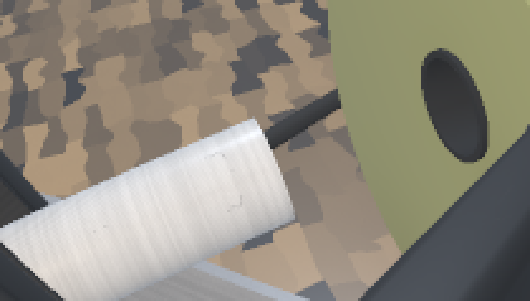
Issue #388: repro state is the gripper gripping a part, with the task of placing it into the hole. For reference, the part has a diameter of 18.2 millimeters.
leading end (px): (272, 169)
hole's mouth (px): (450, 107)
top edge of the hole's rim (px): (432, 59)
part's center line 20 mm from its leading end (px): (166, 215)
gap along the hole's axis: 36 mm
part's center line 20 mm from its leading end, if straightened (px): (165, 211)
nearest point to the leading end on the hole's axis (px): (274, 175)
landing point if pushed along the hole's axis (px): (449, 101)

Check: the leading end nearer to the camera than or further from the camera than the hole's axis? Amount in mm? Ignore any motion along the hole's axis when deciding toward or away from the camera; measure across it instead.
1 mm nearer

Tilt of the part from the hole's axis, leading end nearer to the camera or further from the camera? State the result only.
nearer

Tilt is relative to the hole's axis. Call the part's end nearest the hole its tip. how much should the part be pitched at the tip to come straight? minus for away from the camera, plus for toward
-6°

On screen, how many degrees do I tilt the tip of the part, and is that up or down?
2°, down

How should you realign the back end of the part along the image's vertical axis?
Tilt it up
